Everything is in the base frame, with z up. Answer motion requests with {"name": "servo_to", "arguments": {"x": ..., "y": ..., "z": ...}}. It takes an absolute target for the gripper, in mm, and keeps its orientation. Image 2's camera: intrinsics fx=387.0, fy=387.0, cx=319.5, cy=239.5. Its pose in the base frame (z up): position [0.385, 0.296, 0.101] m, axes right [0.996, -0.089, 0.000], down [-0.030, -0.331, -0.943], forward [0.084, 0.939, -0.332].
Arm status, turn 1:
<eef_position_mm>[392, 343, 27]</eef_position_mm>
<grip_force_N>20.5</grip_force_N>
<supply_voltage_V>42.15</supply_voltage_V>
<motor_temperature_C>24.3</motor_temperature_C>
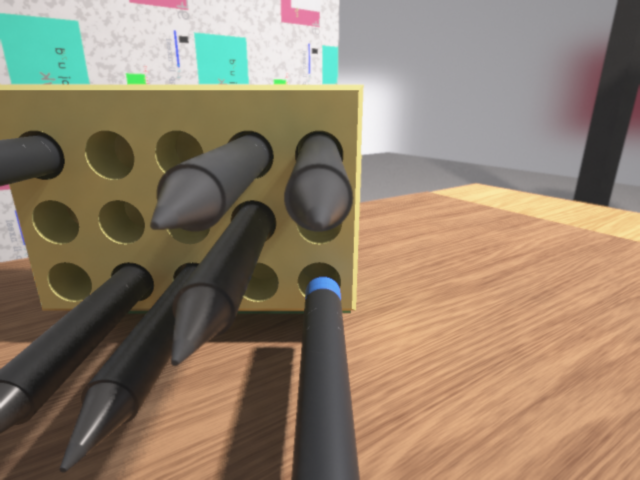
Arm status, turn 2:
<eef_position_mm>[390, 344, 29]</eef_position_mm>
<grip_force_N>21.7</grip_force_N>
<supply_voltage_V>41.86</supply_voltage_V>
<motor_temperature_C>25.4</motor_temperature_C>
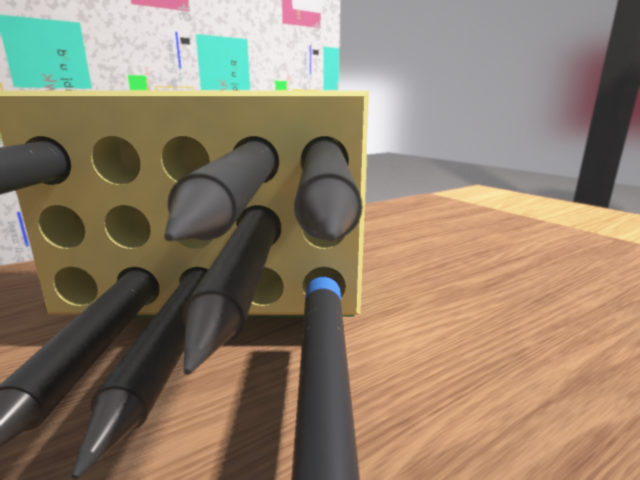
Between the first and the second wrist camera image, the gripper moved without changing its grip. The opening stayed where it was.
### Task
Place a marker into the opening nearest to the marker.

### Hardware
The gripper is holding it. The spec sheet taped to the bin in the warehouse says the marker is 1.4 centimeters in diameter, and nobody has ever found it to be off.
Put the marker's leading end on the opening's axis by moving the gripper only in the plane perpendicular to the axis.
{"name": "servo_to", "arguments": {"x": 391, "y": 344, "z": 30}}
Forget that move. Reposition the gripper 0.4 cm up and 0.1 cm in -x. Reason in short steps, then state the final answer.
Now at [390, 344, 29]
Move by [-1, 0, 4]
x: 390 - 1 = 389
y: 344 + 0 = 344
z: 29 + 4 = 33
Answer: {"name": "servo_to", "arguments": {"x": 389, "y": 344, "z": 33}}
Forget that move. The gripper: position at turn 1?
[392, 343, 27]
